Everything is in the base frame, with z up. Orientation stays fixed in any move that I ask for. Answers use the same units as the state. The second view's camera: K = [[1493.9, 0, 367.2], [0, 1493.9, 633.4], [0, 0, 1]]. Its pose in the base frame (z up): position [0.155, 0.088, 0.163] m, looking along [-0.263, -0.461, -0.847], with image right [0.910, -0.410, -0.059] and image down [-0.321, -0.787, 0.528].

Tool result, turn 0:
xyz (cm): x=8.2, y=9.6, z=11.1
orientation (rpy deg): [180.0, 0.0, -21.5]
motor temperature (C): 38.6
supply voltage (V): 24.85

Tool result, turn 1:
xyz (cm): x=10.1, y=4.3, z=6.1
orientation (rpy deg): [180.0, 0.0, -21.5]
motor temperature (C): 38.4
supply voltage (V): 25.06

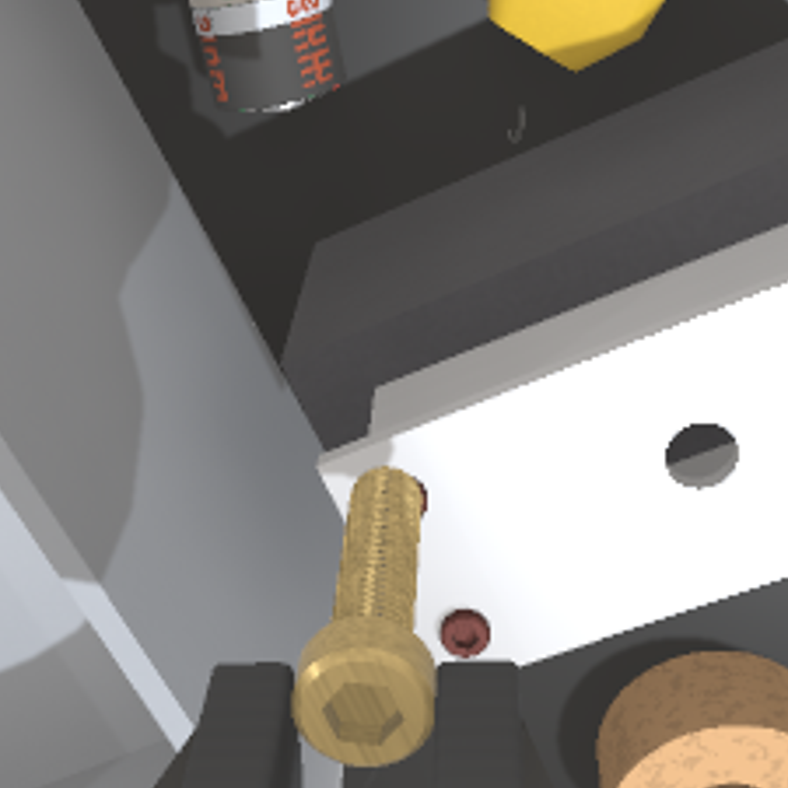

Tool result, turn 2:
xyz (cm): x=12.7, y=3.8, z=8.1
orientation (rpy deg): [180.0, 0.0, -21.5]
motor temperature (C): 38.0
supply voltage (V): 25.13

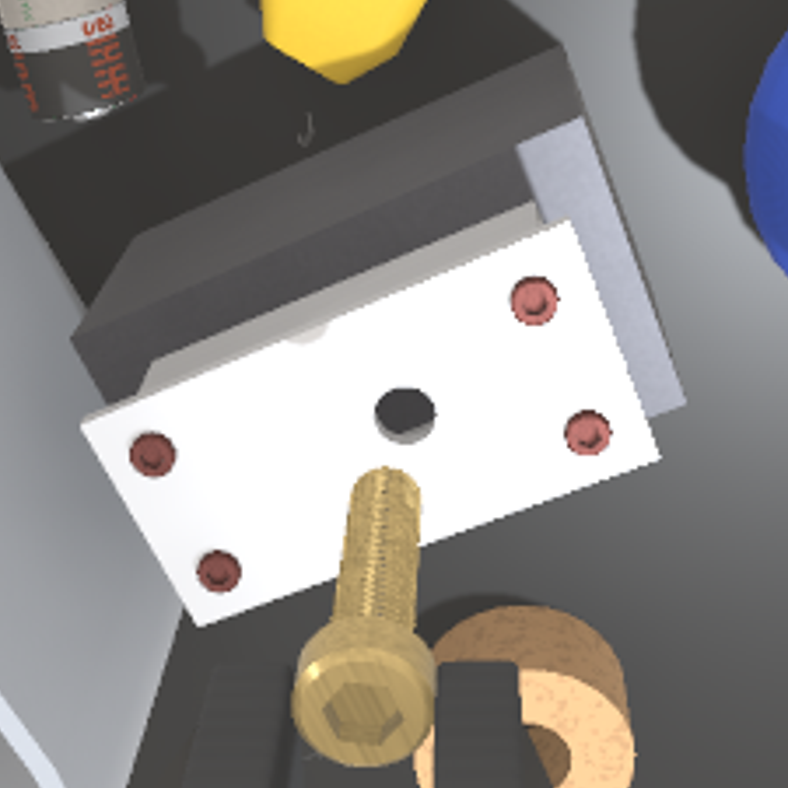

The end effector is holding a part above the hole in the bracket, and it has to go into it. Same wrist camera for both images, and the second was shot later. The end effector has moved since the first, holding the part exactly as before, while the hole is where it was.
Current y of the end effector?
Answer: 3.8 cm
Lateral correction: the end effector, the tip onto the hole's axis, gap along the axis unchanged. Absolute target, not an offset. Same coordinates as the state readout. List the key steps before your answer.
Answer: Now at x=12.7, y=3.8, z=8.1
Move by x=-0.1, y=-0.4, z=0.0
x: 12.7 - 0.1 = 12.6
y: 3.8 - 0.4 = 3.4
z: 8.1 + 0.0 = 8.1
Answer: x=12.6, y=3.4, z=8.1
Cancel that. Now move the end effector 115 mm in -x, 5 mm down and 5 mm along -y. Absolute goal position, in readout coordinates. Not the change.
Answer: x=1.2, y=3.3, z=7.6
